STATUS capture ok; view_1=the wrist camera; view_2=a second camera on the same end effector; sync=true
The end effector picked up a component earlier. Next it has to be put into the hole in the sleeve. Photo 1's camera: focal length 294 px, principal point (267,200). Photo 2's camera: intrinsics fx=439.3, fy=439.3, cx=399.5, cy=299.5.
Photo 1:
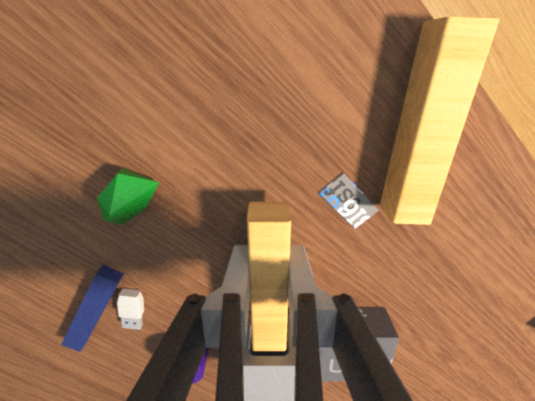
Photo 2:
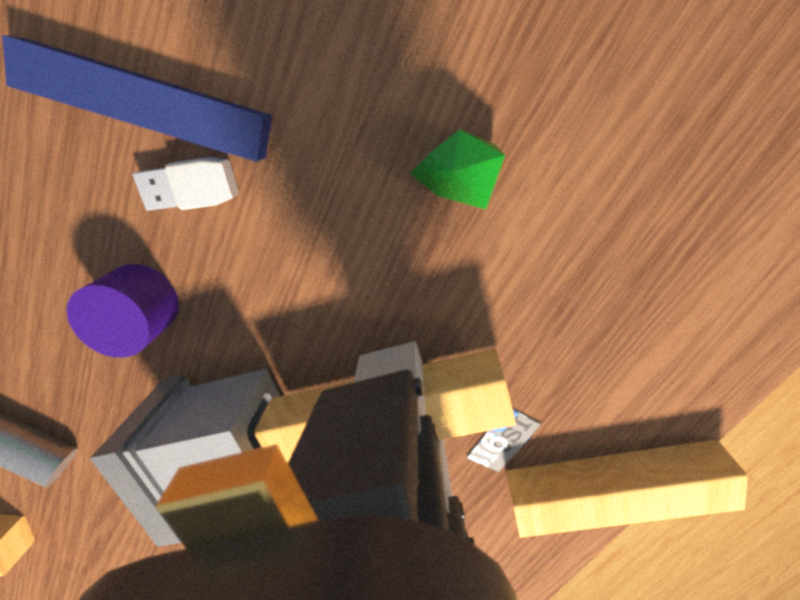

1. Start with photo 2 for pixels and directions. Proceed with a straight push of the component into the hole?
Yes. It's lined up and straight, so slide it straight in.
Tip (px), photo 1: (269,336)
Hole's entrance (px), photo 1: (269,338)
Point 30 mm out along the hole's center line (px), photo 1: (269,301)
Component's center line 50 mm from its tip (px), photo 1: (268,270)
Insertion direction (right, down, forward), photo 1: [0.00, 0.89, 0.45]
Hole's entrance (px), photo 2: (269,434)
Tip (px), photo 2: (274,433)
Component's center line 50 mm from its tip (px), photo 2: (405,406)
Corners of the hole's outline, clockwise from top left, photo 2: (267,392), (289,436), (272,479), (246,432)
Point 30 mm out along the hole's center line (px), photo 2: (346,418)
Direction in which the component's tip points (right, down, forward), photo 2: [-0.96, 0.24, 0.17]
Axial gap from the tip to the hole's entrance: 1.8 mm
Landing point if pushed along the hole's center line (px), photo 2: (269,434)
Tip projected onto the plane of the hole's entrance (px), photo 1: (269,338)
